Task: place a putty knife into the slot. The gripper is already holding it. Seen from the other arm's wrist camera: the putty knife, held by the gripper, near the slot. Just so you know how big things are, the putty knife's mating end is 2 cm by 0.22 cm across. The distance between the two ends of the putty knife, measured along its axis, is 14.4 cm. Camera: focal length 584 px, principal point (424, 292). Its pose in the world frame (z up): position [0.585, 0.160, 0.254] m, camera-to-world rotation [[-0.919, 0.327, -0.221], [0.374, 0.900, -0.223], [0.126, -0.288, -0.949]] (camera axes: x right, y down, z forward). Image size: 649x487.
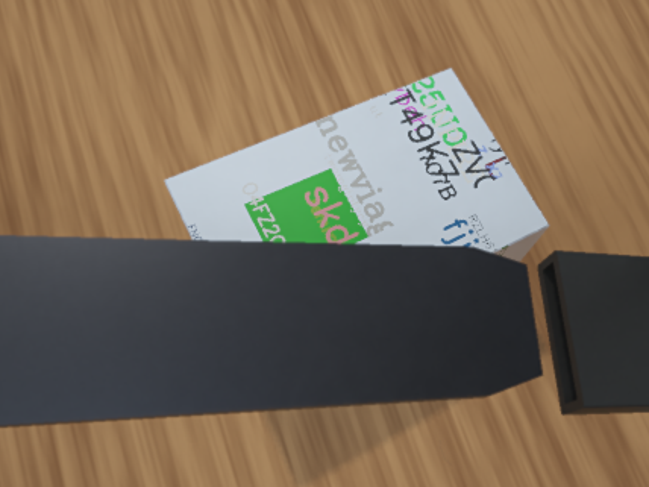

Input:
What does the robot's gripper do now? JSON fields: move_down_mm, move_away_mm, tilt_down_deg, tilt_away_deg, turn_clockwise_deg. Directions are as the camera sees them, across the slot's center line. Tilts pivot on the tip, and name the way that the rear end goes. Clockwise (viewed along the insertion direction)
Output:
{"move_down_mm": 1.6, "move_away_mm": 5.5, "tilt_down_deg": -2, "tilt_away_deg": -1, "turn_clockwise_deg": -4}
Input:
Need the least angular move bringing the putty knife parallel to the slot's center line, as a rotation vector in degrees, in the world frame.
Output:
[0, -1, -2]
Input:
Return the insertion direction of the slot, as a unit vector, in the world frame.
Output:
[-0.93, 0.32, -0.19]
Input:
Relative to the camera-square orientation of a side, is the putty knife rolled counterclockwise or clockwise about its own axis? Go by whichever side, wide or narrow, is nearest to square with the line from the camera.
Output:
Counterclockwise
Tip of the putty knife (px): (533, 319)
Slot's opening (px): (558, 331)
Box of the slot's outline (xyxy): [542, 261, 577, 404]
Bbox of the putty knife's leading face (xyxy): [523, 264, 543, 376]
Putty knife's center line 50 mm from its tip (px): (125, 326)
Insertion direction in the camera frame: [0.95, 0.04, 0.31]
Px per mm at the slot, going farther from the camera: 3.6
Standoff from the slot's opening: 7 mm
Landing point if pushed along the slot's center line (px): (579, 320)
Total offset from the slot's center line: 6 mm
